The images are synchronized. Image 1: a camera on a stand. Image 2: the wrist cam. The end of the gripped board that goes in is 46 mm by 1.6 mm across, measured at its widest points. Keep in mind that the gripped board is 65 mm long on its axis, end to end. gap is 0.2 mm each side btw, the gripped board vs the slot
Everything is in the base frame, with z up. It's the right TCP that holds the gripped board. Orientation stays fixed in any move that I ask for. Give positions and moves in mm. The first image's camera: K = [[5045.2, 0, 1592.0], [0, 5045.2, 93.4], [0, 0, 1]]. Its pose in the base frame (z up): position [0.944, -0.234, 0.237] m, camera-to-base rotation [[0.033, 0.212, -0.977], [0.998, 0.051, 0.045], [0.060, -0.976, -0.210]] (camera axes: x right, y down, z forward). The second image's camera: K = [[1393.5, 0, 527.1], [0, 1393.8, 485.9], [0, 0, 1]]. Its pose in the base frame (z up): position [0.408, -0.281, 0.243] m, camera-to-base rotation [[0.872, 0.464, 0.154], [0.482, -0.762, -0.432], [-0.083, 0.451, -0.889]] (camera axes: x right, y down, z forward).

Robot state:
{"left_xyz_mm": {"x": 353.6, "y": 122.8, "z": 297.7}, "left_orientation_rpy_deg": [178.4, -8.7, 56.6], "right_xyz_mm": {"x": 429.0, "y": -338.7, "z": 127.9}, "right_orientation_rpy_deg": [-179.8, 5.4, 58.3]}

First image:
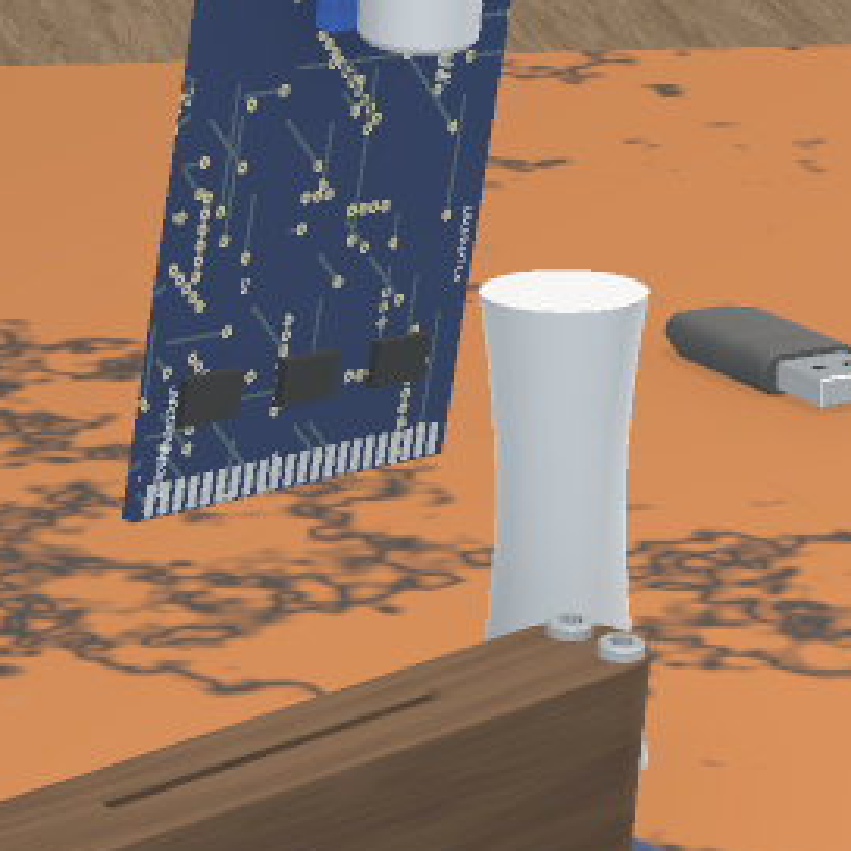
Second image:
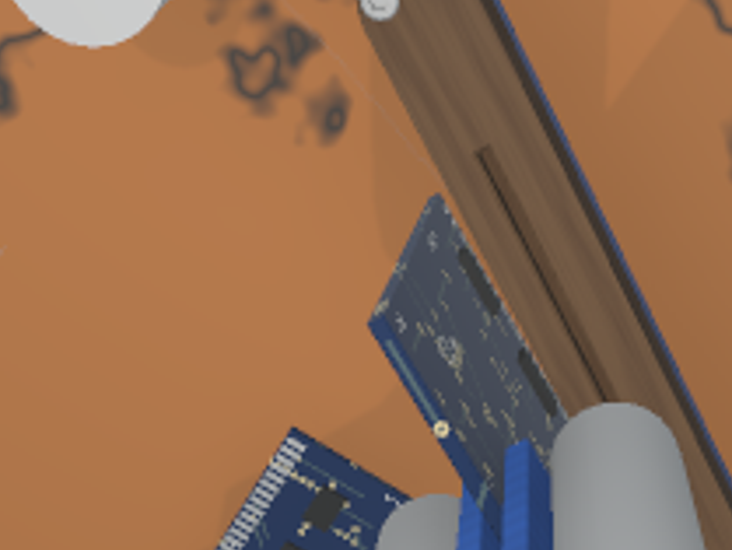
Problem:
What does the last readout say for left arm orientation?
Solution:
[178.4, -8.7, 56.6]
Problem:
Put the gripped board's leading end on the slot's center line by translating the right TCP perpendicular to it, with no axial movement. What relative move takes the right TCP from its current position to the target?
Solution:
{"x": 4.1, "y": 1.6, "z": -0.3}
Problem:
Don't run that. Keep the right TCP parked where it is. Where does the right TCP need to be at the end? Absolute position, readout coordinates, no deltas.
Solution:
{"x": 429.0, "y": -338.7, "z": 127.9}
